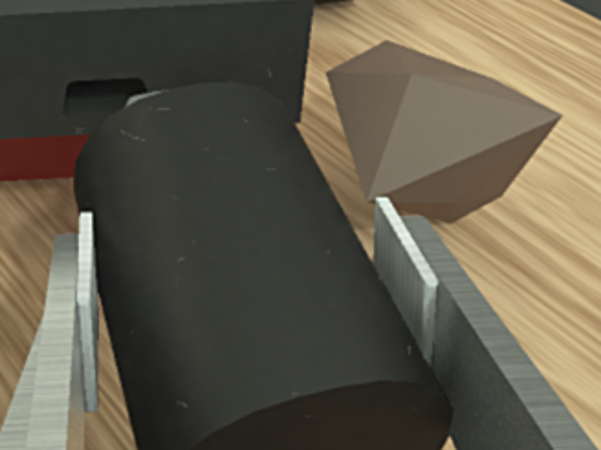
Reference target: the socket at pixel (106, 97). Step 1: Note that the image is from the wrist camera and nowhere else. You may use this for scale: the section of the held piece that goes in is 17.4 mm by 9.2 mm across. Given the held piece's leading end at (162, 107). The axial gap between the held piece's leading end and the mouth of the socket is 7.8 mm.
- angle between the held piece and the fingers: 23 degrees
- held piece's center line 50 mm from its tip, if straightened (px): (187, 353)
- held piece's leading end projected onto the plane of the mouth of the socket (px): (159, 79)
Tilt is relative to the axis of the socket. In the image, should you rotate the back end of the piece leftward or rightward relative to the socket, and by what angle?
Leftward, 11°
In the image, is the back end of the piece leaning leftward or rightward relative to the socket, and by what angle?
Rightward, 11°
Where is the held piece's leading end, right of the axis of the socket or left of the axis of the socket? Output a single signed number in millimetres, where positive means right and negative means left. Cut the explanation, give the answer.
10.5
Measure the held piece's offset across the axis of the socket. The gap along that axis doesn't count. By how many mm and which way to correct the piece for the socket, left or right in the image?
10.5 mm left
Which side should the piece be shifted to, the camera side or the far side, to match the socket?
The far side, 3.9 mm.
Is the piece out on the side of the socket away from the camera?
No
